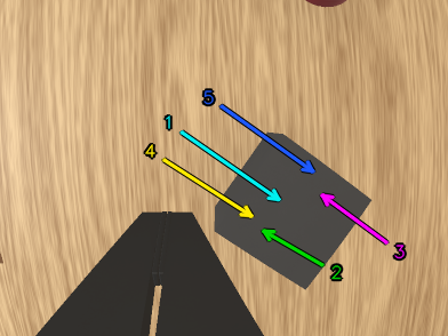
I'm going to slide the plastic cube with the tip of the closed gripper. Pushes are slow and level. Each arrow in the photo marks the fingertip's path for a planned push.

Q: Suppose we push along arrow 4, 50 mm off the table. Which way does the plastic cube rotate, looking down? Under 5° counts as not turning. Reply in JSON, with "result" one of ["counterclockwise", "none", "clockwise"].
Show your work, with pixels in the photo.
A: The push goes from (164, 160) to (251, 215).
In the photo, it goes mostly right.
The center of mass is at (285, 204). Projected to the push's height, it's at (293, 212).
The push's line passes below the center of mass.
Pushing right, below the center of mass, turns it counterclockwise.
Answer: {"result": "counterclockwise"}
